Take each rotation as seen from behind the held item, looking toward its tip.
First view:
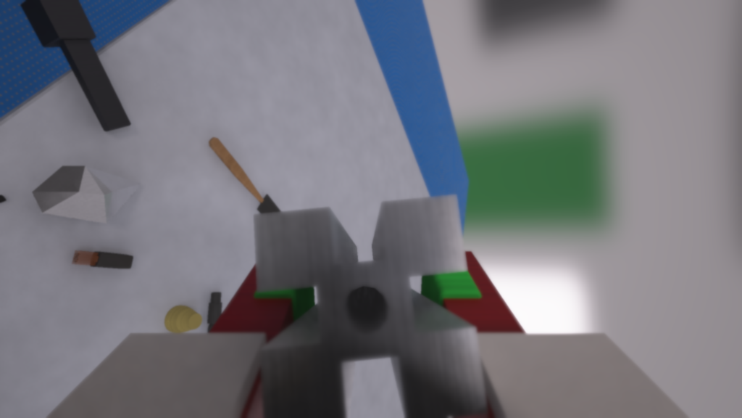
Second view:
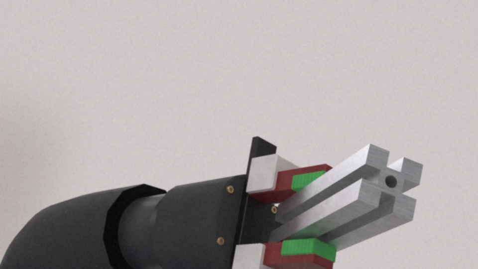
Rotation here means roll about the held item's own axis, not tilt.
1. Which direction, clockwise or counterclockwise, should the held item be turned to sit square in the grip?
clockwise
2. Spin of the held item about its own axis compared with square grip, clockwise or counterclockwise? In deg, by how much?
6° counterclockwise
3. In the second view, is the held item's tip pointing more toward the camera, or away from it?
toward
